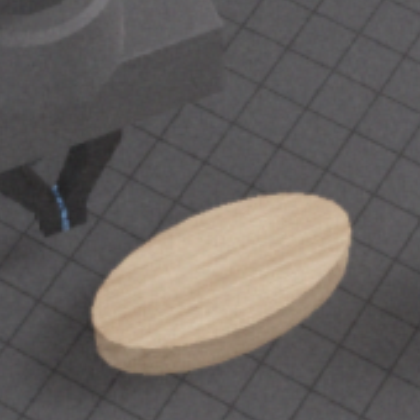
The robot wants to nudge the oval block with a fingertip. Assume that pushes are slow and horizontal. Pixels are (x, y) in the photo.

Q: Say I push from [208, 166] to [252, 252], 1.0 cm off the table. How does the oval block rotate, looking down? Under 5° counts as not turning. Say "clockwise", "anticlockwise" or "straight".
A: clockwise
